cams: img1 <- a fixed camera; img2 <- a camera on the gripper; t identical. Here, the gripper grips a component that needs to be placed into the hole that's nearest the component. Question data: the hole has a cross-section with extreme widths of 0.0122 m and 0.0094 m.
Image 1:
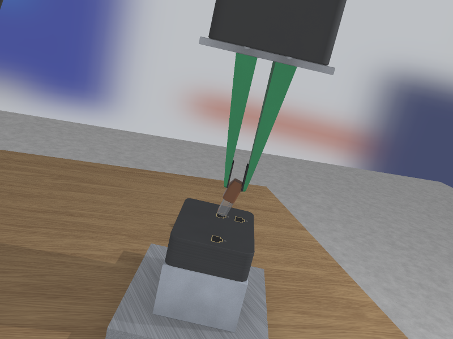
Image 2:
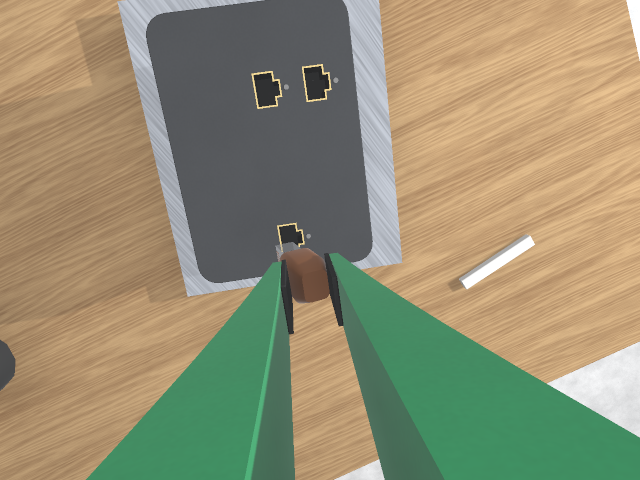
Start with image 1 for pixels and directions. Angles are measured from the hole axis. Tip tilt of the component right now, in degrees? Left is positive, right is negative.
+15°

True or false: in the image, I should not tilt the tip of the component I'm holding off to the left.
True

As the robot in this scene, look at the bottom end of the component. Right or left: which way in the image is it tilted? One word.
left

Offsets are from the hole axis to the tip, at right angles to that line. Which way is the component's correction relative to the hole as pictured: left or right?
Right

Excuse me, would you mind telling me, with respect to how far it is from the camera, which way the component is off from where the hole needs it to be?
Too near the camera

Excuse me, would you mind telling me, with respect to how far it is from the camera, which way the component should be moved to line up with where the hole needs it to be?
Farther from the camera

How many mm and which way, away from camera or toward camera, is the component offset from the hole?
0.7 mm toward the camera.
